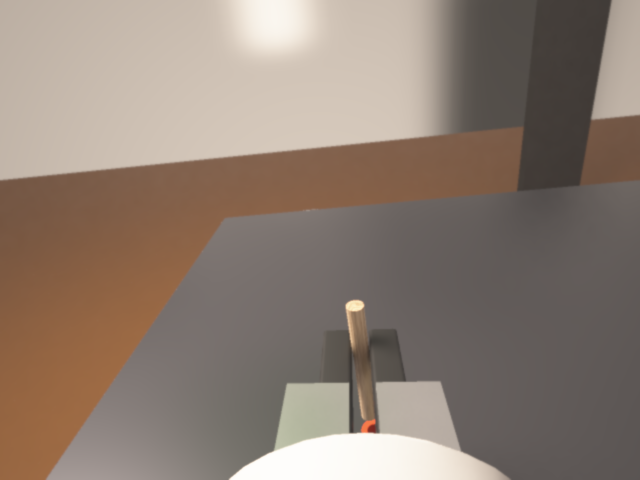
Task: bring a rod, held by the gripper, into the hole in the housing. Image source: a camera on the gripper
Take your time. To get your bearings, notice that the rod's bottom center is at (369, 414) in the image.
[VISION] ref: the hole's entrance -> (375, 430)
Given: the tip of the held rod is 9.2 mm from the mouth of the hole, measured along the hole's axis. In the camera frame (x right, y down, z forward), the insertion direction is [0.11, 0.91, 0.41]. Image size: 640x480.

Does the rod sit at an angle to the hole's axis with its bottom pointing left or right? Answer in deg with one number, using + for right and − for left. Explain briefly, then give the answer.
Bottom at (369, 414)
50 mm back along its center line: (357, 329)
If it were straight, that would be at (362, 327)
The difference has a component of 4.8 px left
At about 2.44 px/mm, that's 4.8 / 2.44 = 2.0 mm
Its back end leans asin(2.0 / 50) = 2° that way, so its bottom points right
So: +2
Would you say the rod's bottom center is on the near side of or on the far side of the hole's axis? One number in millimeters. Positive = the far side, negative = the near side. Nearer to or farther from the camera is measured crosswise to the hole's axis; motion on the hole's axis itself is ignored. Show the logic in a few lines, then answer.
Bottom at (369, 414), hole at (375, 430)
Gap along the axis ≈ 9.2 mm
Pushed straight in, it lands at (370, 428)
Its miss has a component of 1.7 px to the far side
Scale that way ≈ 1.82 px/mm
Offset = 1.7 / 1.82 = 0.9 mm
So: +0.9
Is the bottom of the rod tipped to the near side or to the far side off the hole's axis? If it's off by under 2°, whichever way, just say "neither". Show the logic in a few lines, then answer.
Bottom at (369, 414)
50 mm back along its center line: (357, 329)
If it were straight, that would be at (362, 327)
The difference has a component of 1.7 px to the near side
At about 1.51 px/mm, that's 1.7 / 1.51 = 1.1 mm
Its back end leans asin(1.1 / 50) = 1° that way, so its bottom points to the far side
So: neither
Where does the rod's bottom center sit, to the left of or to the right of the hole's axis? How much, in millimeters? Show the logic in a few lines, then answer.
Bottom at (369, 414), hole at (375, 430)
Gap along the axis ≈ 9.2 mm
Pushed straight in, it lands at (370, 428)
Its miss has a component of 4.9 px left
Scale that way ≈ 2.13 px/mm
Offset = 4.9 / 2.13 = 2.3 mm
So: Left, 2.3 mm
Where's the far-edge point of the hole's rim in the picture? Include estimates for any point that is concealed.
(374, 423)
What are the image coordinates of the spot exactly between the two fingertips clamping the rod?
(360, 338)
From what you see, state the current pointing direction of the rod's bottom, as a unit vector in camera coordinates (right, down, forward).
[0.15, 0.89, 0.43]
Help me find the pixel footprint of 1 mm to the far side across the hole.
1.8
